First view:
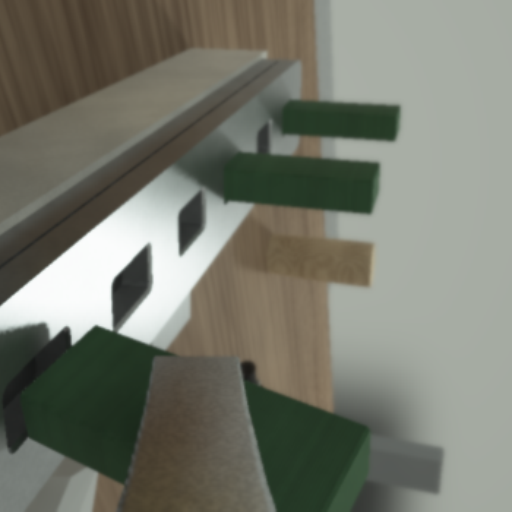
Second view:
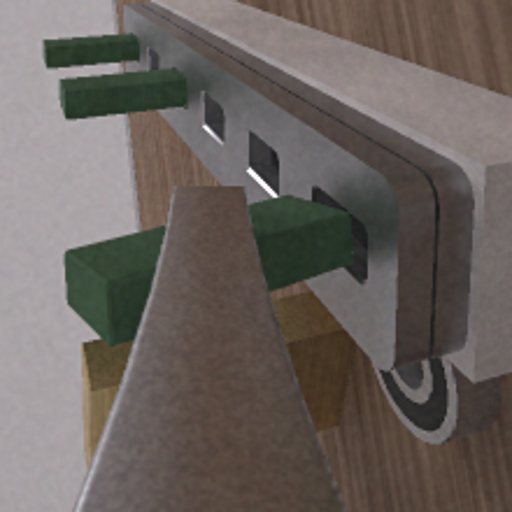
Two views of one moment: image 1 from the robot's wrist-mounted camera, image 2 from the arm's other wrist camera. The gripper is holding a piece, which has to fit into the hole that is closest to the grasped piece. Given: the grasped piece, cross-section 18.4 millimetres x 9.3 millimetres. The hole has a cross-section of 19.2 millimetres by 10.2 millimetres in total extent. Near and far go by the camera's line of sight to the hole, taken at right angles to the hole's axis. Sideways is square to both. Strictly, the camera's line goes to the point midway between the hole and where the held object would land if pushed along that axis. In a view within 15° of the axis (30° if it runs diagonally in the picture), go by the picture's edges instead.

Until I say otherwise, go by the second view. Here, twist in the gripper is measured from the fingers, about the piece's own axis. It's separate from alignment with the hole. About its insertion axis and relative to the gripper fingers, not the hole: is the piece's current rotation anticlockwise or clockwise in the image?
anticlockwise
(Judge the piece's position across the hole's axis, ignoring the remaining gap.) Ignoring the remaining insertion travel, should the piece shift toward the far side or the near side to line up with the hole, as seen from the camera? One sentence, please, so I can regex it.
It should shift toward the near side.
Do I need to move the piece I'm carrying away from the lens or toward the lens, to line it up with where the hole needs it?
I need to move it toward the lens.
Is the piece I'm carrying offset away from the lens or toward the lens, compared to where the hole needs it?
It's offset away from the lens.
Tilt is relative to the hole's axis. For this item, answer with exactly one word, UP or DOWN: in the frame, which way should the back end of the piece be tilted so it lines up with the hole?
UP
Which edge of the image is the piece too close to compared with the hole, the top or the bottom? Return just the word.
top
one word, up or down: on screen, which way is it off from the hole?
up
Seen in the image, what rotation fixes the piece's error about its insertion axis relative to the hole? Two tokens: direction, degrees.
clockwise 10.5
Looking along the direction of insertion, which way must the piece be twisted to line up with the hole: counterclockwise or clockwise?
clockwise
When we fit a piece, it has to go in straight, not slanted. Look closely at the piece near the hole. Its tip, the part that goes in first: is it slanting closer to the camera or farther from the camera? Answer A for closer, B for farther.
B
